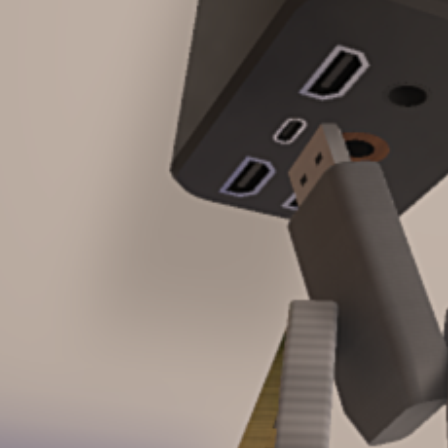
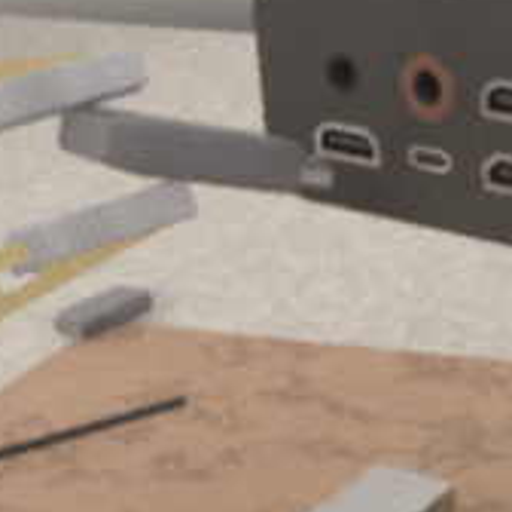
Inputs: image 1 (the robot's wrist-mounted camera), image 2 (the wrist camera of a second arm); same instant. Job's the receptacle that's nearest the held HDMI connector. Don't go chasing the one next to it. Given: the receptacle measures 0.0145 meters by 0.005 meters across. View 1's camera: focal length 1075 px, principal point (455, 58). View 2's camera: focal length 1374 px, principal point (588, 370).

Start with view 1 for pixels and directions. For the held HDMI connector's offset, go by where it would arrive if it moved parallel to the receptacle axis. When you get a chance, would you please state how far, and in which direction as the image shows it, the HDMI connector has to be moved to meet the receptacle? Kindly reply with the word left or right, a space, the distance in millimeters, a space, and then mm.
right 2.5 mm
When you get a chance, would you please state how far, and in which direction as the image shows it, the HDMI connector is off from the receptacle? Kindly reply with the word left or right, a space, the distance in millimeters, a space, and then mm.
left 2.5 mm
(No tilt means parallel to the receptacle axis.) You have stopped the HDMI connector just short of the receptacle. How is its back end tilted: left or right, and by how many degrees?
Right, 20.0°
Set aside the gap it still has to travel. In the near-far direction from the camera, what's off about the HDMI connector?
It's too far from the camera.
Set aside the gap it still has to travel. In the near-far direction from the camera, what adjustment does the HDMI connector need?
Move it nearer the camera.
